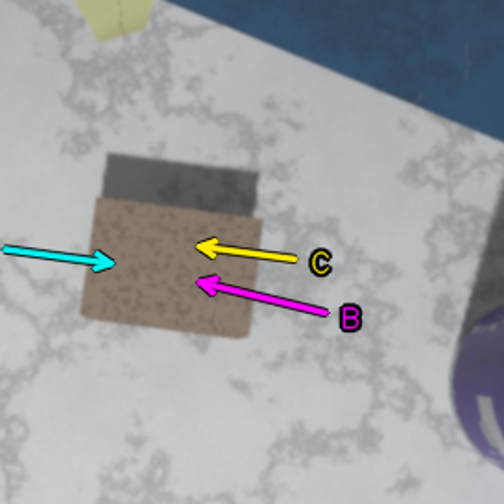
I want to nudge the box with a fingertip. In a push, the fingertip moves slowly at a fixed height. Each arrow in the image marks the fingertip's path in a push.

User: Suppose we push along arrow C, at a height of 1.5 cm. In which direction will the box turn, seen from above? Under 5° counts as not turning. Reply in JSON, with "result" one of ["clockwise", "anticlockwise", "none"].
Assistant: {"result": "anticlockwise"}

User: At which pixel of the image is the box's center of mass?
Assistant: (171, 272)

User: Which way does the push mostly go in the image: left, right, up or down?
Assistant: left

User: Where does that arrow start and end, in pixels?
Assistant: From (294, 259) to (199, 246)
